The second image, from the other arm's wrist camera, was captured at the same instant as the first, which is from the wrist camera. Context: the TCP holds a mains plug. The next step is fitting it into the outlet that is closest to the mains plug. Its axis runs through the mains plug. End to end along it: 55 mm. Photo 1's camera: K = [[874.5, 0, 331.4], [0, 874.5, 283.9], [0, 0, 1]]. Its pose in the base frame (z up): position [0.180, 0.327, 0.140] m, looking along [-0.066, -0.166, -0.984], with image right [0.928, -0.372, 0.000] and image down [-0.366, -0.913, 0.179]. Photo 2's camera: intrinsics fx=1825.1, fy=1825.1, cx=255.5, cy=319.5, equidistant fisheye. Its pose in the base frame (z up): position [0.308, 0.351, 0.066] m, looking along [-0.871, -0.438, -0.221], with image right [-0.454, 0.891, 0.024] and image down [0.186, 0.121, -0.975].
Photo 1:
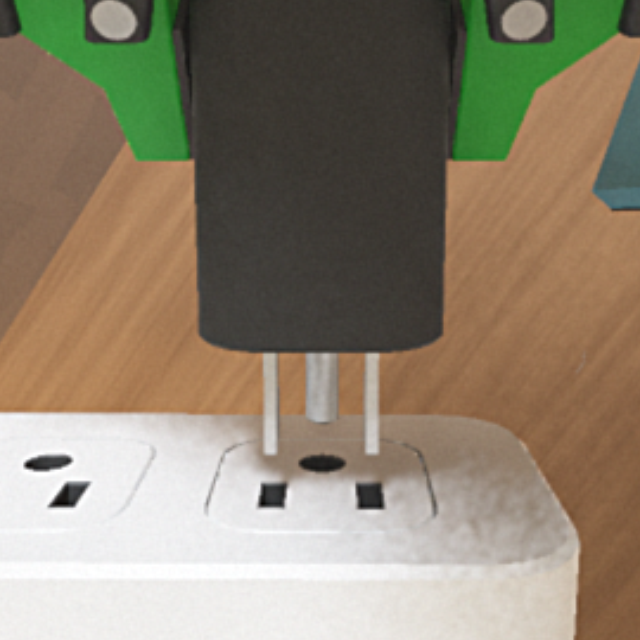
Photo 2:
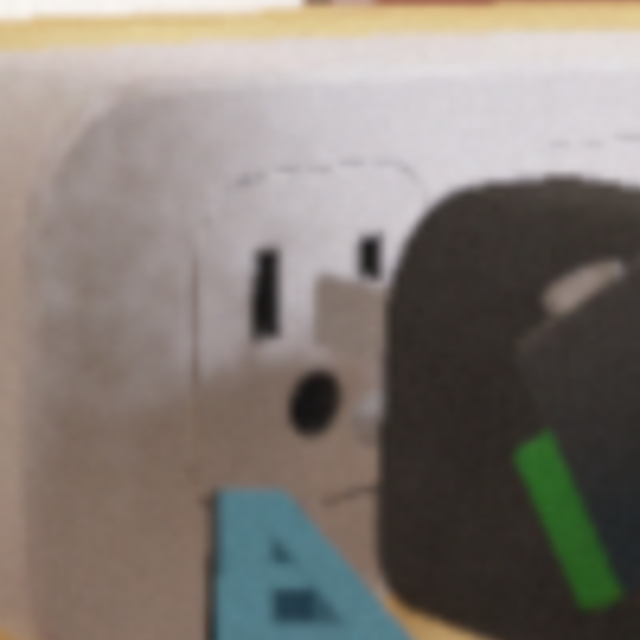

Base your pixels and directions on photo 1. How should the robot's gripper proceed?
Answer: It's lined up and straight, so guide it straight in.
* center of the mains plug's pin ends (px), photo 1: (322, 433)
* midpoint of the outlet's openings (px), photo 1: (321, 479)
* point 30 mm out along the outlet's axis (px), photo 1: (322, 262)
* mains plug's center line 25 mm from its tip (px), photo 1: (321, 250)
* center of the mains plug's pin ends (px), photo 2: (368, 354)
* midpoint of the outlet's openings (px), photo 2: (317, 340)
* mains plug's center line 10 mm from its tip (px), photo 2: (451, 377)
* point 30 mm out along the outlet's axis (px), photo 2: (573, 412)
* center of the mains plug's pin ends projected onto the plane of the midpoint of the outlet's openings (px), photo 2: (317, 339)
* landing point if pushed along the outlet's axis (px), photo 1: (321, 479)
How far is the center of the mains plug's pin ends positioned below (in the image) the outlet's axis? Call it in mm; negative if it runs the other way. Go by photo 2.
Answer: -0.1
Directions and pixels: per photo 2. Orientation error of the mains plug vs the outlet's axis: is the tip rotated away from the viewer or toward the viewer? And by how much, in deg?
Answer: 0 deg
